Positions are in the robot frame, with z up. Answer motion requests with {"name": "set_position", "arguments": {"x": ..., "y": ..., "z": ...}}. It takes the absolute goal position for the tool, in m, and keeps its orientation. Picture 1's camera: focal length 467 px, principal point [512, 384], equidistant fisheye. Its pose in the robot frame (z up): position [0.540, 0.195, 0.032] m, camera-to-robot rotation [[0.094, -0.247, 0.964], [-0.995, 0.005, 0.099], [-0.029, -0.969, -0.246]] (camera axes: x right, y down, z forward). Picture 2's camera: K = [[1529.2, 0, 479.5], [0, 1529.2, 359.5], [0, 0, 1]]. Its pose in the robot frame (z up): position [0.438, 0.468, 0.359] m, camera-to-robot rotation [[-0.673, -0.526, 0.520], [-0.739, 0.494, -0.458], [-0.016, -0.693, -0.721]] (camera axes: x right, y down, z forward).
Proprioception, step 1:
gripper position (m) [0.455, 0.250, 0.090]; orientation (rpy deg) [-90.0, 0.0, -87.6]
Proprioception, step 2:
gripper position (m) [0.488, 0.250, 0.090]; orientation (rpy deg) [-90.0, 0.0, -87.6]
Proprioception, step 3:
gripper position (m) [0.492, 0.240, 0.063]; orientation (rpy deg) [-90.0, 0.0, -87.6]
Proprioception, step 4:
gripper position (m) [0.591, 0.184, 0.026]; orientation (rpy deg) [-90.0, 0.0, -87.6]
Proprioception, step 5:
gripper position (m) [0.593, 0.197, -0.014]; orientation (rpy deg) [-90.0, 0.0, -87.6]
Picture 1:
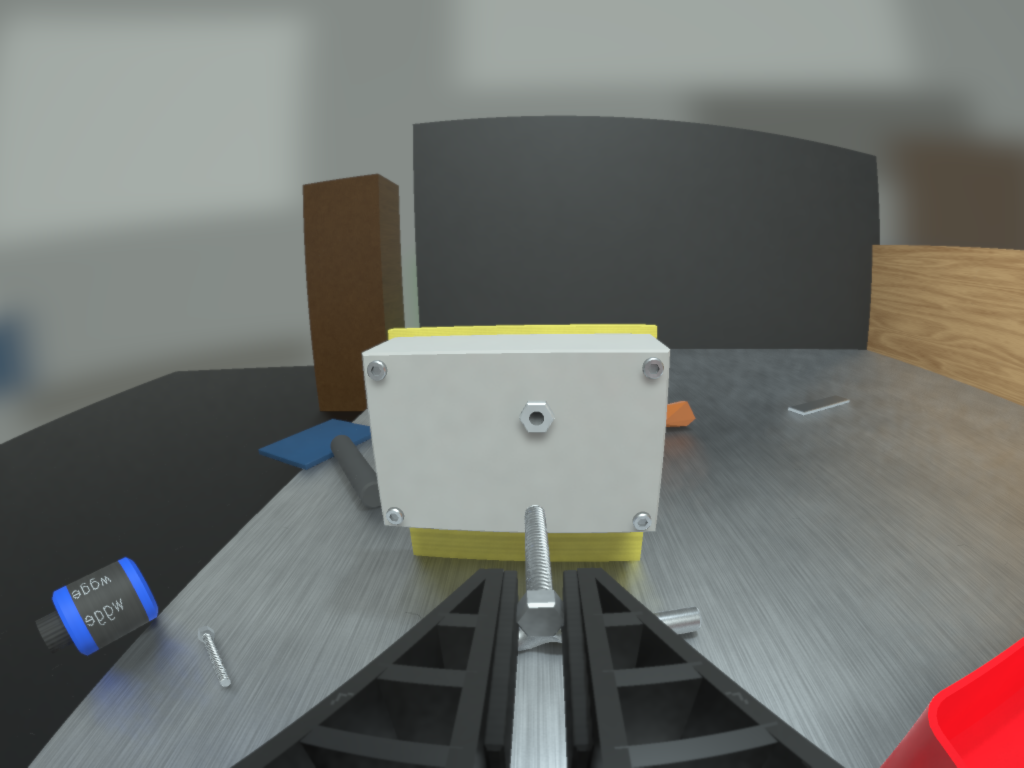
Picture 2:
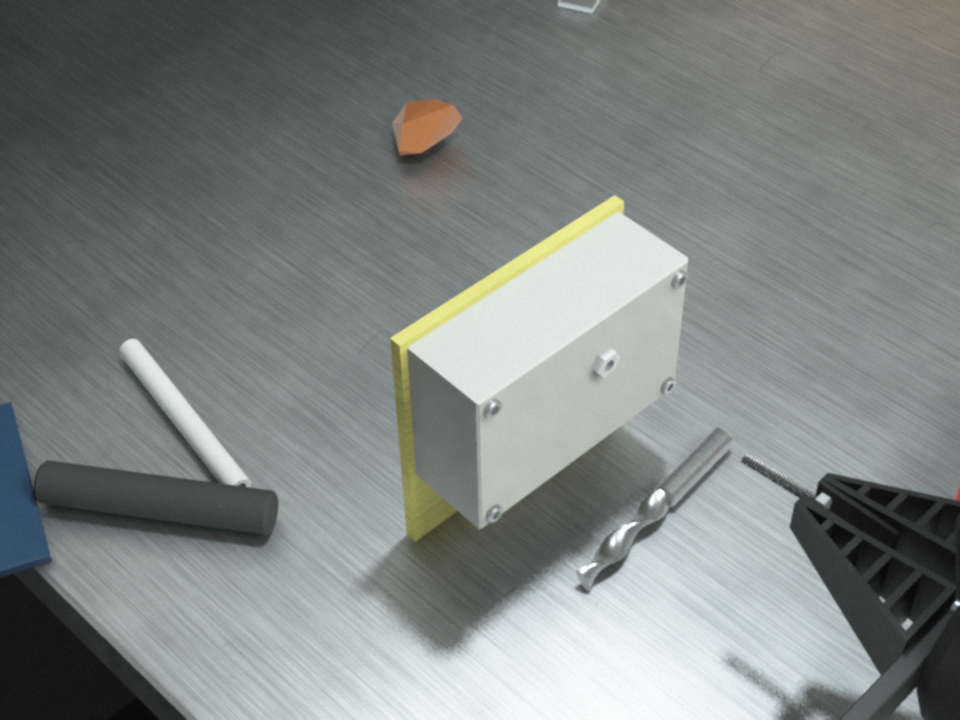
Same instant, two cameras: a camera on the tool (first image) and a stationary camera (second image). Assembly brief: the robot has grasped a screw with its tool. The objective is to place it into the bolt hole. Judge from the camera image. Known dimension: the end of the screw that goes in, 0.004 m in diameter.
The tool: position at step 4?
[0.591, 0.184, 0.026]
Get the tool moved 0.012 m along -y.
{"name": "set_position", "arguments": {"x": 0.593, "y": 0.185, "z": -0.014}}
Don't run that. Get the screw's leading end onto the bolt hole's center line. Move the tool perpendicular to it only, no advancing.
{"name": "set_position", "arguments": {"x": 0.593, "y": 0.199, "z": -0.014}}
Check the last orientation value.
[-90.0, 0.0, -87.6]
